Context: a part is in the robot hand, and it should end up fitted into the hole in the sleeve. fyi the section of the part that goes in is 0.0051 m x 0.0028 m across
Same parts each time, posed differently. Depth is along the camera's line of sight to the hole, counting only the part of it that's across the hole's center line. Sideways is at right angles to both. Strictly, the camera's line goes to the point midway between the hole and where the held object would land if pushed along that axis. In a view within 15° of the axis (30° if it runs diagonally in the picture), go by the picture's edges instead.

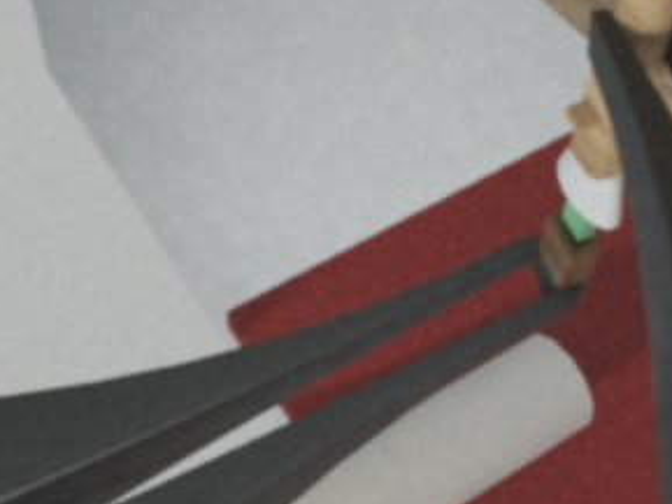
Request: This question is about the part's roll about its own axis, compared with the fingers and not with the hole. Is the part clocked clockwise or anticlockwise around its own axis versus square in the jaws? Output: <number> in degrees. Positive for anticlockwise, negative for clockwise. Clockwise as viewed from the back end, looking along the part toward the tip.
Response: 22
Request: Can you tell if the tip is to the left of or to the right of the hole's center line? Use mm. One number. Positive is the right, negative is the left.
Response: 0.0
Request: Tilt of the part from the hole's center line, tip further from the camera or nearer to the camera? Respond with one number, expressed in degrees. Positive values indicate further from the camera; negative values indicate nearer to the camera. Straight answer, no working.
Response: -1
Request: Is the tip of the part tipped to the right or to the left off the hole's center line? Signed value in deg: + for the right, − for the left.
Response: 1
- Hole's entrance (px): (576, 229)
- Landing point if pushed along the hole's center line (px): (576, 229)

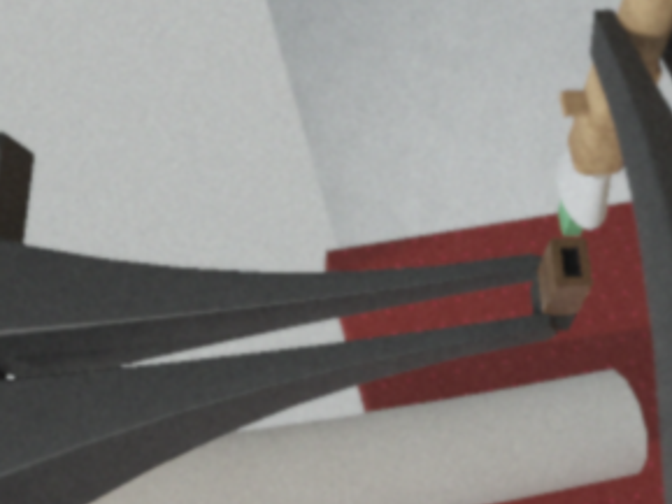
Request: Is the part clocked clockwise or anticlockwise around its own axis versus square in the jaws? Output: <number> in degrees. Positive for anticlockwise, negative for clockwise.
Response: 3
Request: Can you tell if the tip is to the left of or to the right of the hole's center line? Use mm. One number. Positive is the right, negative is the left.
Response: -3.0
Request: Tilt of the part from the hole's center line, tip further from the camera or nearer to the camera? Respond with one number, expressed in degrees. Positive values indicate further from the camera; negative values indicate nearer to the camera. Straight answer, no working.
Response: -3
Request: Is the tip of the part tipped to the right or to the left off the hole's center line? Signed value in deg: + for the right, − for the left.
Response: 1
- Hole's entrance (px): (571, 261)
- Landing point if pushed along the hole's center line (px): (565, 229)

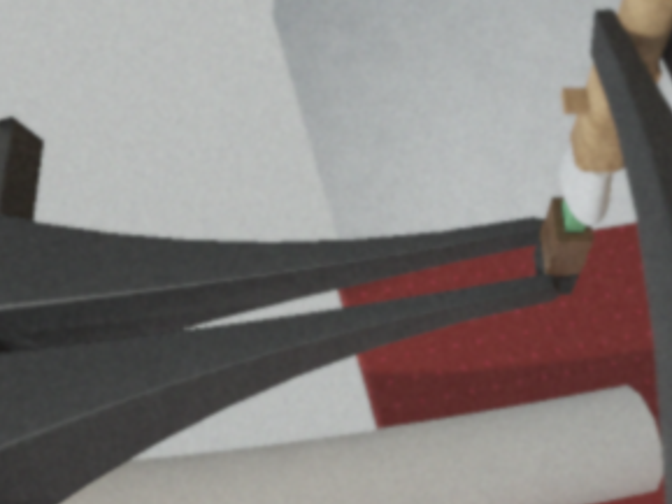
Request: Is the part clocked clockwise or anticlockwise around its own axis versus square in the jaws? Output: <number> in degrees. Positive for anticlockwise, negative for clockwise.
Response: 0
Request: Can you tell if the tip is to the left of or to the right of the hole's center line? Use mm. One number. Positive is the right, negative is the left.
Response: 0.0
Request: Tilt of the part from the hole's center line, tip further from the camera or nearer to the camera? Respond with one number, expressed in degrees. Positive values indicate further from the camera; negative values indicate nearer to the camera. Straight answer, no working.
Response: 0
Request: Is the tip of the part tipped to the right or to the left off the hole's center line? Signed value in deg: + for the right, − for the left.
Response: 0
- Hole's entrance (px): (572, 218)
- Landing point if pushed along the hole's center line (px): (572, 218)

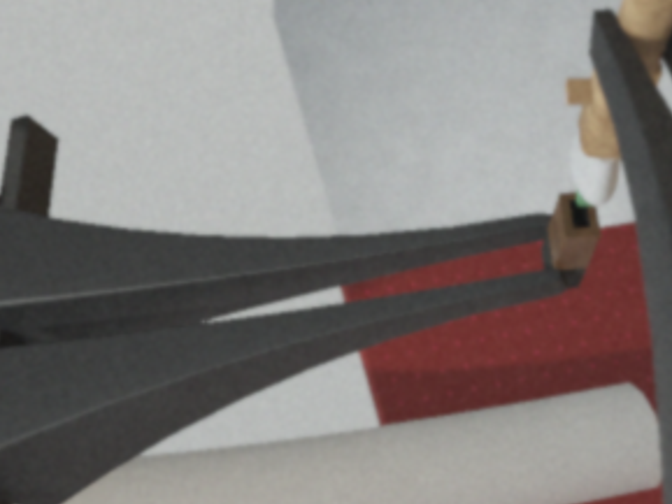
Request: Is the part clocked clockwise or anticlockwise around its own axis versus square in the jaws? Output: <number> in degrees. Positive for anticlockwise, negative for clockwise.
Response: -3
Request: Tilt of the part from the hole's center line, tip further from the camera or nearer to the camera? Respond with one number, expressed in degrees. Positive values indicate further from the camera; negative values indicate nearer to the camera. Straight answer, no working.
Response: 6
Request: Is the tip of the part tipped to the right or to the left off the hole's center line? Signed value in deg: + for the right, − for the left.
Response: 0
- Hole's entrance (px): (579, 213)
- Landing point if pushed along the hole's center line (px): (580, 203)

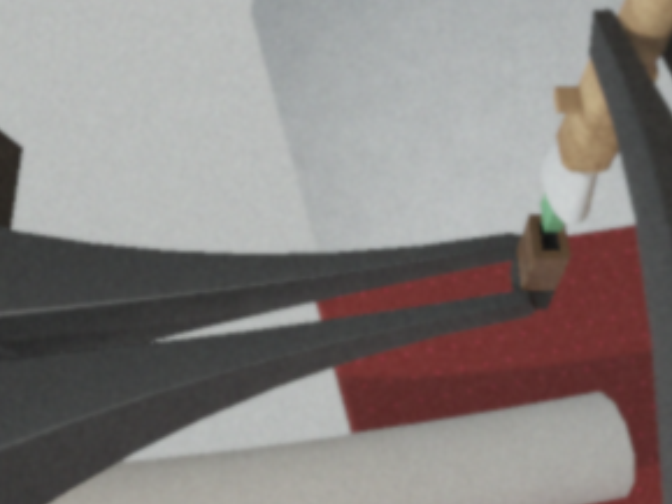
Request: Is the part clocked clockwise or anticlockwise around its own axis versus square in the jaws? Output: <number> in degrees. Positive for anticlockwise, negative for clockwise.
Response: 2
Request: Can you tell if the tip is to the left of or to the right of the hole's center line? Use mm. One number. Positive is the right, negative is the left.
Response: -0.9
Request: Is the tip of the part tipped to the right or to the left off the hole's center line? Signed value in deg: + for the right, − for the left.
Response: -3
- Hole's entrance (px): (549, 235)
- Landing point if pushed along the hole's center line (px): (546, 226)

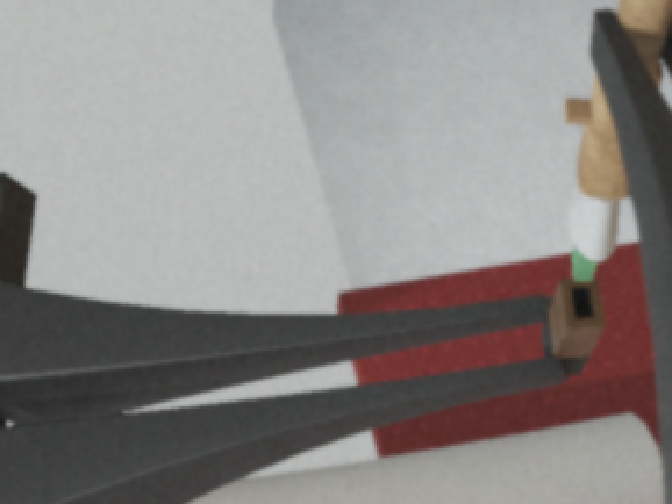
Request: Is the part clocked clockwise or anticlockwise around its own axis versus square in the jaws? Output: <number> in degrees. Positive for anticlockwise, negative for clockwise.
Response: -6
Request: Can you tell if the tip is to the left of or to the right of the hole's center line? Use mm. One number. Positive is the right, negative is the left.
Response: -2.3
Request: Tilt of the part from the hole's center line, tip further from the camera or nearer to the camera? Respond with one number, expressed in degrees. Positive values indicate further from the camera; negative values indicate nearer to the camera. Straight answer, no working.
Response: -10
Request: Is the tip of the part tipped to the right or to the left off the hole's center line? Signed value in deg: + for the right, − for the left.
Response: 5
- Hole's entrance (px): (582, 302)
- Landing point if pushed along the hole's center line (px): (578, 274)
